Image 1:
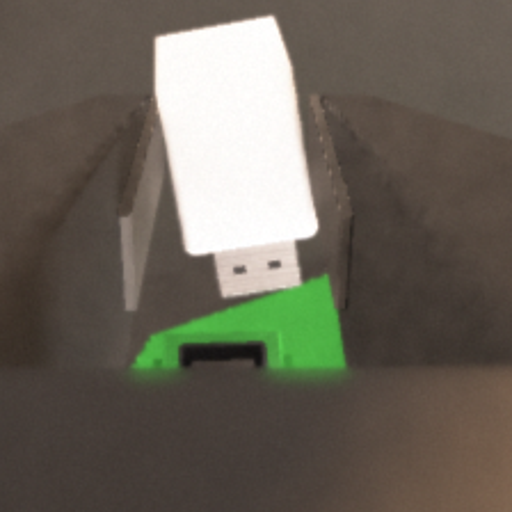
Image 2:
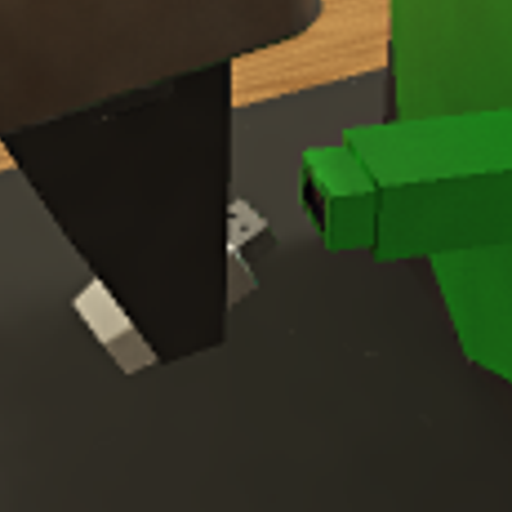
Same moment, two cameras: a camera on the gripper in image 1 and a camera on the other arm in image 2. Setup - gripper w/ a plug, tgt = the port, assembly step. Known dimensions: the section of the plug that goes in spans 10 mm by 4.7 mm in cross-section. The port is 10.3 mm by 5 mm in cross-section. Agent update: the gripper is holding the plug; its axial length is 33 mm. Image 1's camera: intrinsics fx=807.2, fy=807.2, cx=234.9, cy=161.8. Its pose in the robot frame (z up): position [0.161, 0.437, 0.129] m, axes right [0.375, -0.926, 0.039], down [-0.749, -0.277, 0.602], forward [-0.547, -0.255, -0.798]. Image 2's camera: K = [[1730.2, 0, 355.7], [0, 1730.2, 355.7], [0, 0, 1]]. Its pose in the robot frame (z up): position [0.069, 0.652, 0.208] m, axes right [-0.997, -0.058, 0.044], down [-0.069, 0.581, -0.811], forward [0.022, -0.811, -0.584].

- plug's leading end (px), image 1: (261,285)
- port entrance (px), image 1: (223,361)
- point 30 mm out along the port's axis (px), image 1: (220,178)
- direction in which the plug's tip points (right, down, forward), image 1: [0.17, 0.97, 0.16]
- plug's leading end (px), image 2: (260,220)
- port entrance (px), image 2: (314,201)
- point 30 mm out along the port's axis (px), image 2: (136,225)
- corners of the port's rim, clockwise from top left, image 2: (305,172), (324,203), (323,229), (304,198)
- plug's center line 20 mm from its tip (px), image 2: (164,291)
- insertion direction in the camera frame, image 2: [0.95, -0.15, 0.28]
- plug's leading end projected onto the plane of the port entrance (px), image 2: (304,214)
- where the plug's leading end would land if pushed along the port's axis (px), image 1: (260,326)

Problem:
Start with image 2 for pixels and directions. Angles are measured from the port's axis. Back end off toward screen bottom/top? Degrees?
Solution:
Toward screen bottom, 29°

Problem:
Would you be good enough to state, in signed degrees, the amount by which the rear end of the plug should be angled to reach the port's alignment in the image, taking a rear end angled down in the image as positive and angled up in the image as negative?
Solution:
-29°

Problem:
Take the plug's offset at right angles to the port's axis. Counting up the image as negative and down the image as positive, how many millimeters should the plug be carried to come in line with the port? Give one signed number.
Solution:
-2.0 mm

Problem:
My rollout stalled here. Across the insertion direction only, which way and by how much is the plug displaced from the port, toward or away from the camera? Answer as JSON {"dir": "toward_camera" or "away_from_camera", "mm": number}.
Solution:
{"dir": "away_from_camera", "mm": 7.4}

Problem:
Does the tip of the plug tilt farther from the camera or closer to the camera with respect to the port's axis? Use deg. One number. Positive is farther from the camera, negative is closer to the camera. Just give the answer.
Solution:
-8

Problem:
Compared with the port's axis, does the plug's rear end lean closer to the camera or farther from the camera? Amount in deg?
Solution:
8° farther

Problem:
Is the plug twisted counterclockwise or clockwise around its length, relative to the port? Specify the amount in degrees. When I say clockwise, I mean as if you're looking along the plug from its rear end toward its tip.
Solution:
2° clockwise

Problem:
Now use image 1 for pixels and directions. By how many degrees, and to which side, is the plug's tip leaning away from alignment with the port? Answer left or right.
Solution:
10 degrees, right

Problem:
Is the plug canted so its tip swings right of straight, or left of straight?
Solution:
Right
